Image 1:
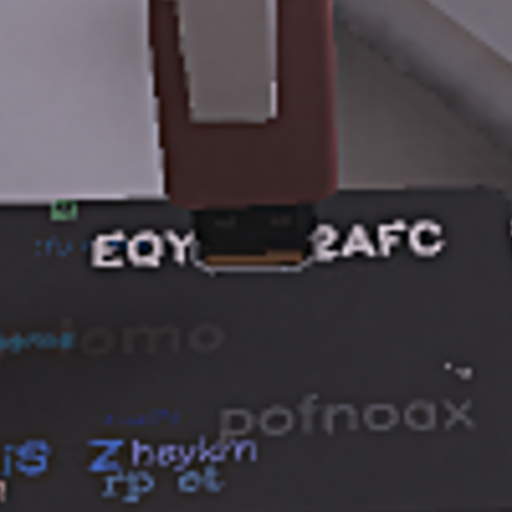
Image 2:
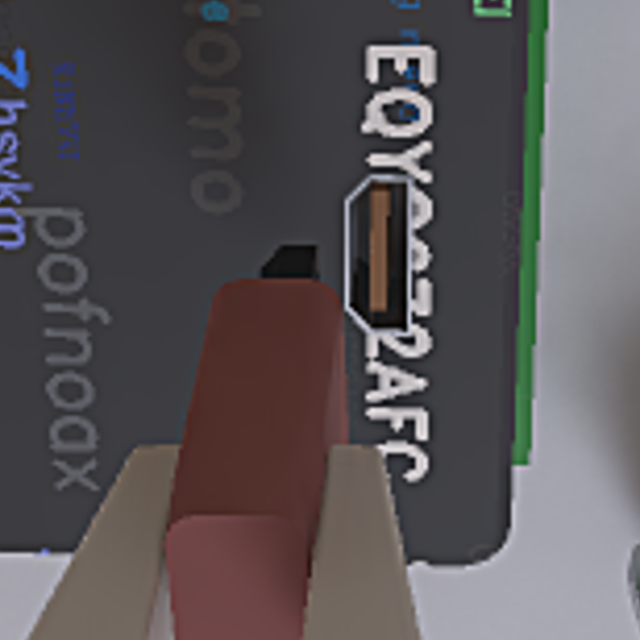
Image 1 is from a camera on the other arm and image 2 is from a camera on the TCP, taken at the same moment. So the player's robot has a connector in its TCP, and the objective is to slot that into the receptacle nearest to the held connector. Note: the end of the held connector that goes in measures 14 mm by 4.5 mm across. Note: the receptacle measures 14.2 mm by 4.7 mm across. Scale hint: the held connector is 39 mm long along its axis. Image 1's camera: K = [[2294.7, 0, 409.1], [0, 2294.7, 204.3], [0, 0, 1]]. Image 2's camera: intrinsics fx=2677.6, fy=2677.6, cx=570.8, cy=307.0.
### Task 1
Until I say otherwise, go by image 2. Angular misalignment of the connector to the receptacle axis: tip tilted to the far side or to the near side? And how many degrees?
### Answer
Near side, 1°
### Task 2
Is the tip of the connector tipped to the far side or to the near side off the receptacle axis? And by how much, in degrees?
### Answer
Near side, 1°
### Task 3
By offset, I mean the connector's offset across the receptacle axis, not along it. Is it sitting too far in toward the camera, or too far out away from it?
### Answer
Too far out away from it
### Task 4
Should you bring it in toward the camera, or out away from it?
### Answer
In toward the camera
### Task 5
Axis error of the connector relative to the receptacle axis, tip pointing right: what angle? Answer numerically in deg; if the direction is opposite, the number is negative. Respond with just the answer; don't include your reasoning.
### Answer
0
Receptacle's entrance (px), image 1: (255, 254)
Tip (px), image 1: (255, 234)
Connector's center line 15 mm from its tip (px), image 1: (248, 137)
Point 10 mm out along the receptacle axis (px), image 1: (249, 193)
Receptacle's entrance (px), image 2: (378, 256)
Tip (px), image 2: (293, 319)
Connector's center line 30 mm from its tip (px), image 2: (255, 548)
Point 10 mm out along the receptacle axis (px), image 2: (370, 319)
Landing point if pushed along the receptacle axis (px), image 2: (303, 260)
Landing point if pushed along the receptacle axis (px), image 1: (260, 291)
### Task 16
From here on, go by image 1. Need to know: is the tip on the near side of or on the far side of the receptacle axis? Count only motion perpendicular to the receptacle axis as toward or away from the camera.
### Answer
Near side
